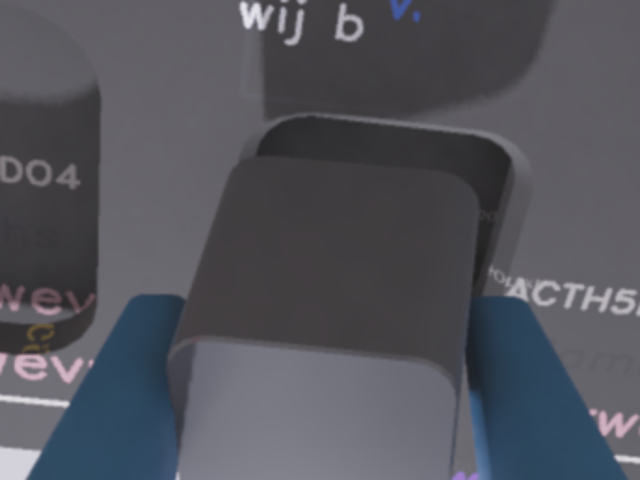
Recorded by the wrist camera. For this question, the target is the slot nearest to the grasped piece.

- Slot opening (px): x=374, y=239
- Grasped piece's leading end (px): x=350, y=261
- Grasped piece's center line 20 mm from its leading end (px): x=326, y=381
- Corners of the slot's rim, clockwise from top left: x=260, y=119, x=528, y=150, x=473, y=342, x=237, y=318
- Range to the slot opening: 16.9 cm
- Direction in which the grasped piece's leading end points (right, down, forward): [0.14, -0.68, 0.72]
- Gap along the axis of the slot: 10.3 mm
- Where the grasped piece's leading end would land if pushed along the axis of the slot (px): x=350, y=207
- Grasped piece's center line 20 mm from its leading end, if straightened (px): x=350, y=383
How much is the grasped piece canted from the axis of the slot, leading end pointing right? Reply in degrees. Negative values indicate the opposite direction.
8
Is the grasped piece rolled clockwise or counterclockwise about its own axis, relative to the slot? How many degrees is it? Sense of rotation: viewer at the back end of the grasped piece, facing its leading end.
7 degrees counterclockwise
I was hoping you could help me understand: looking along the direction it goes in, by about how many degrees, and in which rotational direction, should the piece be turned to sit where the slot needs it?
7° clockwise
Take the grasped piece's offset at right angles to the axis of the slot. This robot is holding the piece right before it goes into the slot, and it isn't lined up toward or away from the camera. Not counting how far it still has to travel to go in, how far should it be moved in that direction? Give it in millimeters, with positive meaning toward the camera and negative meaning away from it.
-5.1 mm
